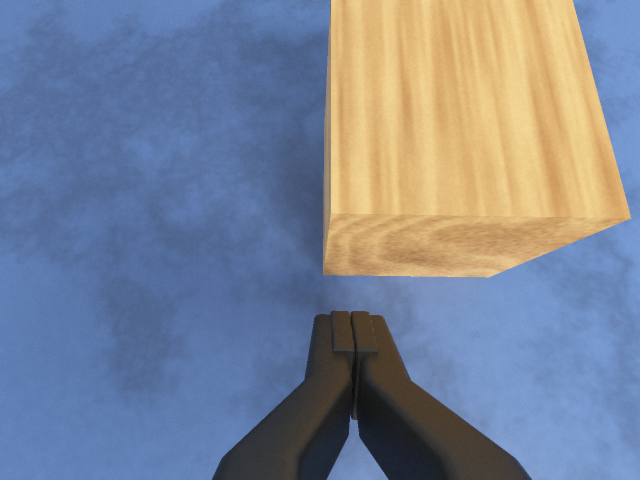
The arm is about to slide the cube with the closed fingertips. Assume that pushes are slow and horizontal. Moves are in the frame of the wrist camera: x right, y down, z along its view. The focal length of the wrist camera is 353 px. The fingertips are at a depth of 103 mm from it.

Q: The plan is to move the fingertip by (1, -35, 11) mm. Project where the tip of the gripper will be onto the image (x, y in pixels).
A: (347, 223)

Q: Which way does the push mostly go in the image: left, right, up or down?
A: up

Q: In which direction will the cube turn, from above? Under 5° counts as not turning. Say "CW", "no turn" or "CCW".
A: CW
